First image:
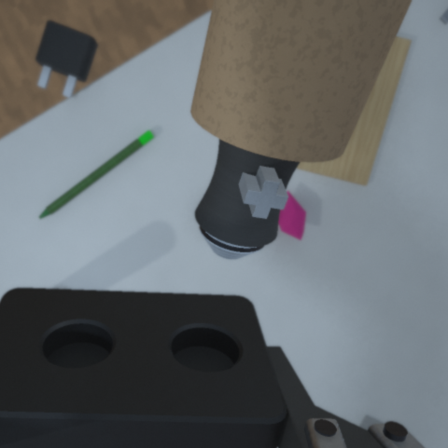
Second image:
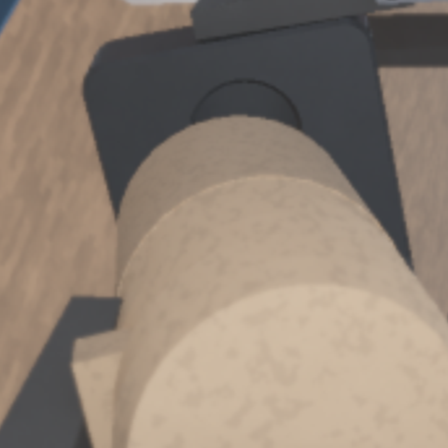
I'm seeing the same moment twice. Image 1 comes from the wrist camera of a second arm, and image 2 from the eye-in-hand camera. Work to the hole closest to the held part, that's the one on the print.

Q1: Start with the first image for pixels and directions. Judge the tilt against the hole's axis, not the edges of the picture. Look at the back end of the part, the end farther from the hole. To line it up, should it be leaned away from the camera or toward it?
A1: Away

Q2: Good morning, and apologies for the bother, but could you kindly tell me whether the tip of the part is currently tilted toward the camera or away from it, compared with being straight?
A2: Away

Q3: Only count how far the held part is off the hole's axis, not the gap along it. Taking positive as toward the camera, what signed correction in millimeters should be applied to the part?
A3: +3.0 mm

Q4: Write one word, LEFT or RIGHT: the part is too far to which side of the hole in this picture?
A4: RIGHT

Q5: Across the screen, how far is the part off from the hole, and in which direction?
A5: 2.2 mm to the right

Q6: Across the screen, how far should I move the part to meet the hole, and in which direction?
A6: 2.2 mm to the left

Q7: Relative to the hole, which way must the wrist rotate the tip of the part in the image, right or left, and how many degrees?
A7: Right, 8.3 degrees

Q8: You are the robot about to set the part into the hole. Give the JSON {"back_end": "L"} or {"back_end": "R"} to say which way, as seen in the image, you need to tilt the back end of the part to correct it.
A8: {"back_end": "L"}

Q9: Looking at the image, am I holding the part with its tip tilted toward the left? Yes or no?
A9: Yes
